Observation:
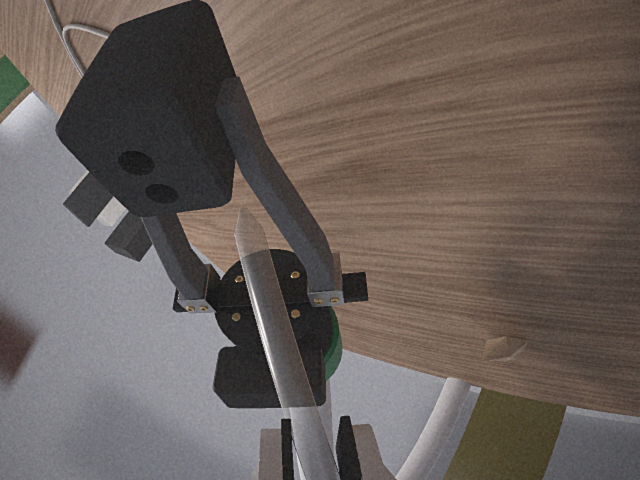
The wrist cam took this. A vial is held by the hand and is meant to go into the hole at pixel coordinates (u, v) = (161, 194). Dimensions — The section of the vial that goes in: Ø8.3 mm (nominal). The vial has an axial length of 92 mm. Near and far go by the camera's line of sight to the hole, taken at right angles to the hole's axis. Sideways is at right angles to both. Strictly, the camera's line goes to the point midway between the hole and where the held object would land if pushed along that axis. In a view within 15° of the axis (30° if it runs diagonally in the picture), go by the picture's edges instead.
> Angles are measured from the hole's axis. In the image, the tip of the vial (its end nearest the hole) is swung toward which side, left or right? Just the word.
left

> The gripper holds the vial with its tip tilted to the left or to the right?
The tip is tilted to the left.

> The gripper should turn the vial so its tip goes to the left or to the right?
So the tip goes to the right.

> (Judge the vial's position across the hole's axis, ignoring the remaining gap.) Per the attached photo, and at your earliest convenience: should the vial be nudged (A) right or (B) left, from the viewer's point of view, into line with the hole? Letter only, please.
B
